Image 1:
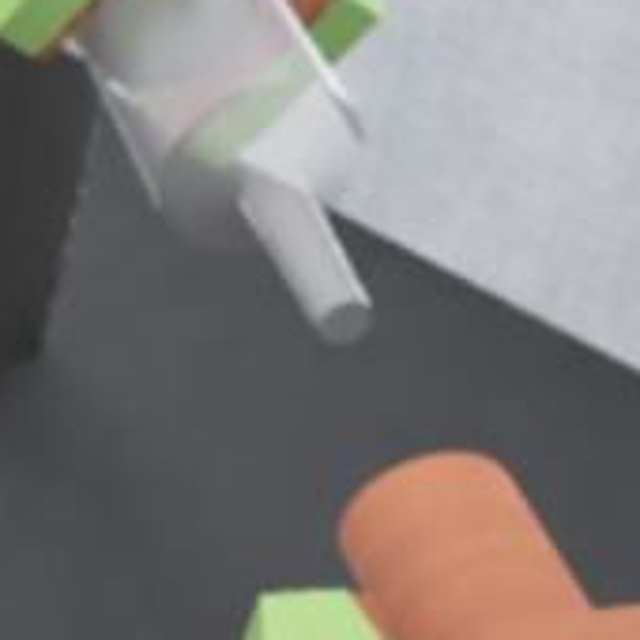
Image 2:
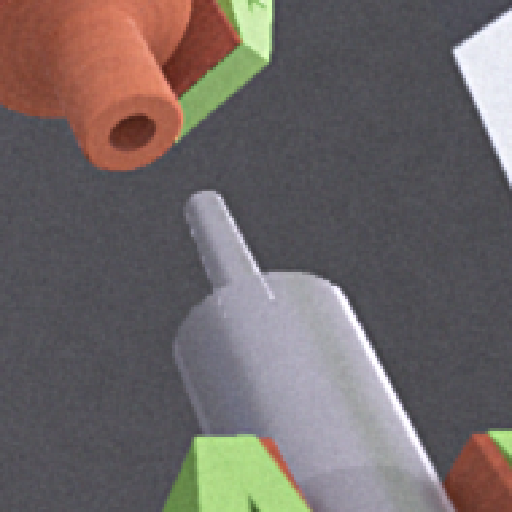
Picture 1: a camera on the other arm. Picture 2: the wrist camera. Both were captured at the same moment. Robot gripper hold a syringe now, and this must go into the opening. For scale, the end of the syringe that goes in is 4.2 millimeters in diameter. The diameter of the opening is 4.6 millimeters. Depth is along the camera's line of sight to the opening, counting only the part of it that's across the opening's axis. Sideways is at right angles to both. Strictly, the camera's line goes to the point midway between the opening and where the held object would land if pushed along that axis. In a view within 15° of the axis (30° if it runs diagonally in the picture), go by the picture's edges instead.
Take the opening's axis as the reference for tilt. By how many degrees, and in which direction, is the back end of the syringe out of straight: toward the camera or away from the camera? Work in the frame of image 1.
3°, away from the camera
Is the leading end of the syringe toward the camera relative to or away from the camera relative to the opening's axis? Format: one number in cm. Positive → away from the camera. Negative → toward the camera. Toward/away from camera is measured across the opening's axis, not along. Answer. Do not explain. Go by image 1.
-0.2
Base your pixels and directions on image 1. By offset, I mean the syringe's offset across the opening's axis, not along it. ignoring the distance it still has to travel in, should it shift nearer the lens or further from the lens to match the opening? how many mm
further from the lens, 2 mm
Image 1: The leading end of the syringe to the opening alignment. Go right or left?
Left
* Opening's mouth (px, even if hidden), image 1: (422, 511)
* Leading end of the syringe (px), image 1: (345, 322)
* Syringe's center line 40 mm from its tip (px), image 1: (179, 28)
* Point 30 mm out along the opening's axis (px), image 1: (262, 235)
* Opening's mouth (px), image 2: (132, 133)
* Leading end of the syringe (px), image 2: (202, 205)
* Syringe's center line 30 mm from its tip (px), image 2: (297, 419)
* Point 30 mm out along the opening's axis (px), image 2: (226, 318)
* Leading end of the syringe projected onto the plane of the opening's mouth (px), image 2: (153, 114)
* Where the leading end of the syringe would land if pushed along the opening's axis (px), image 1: (437, 477)
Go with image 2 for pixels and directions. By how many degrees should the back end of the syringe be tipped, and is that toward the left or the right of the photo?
2°, toward the right.
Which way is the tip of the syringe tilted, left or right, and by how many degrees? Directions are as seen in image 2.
Right, 2 degrees
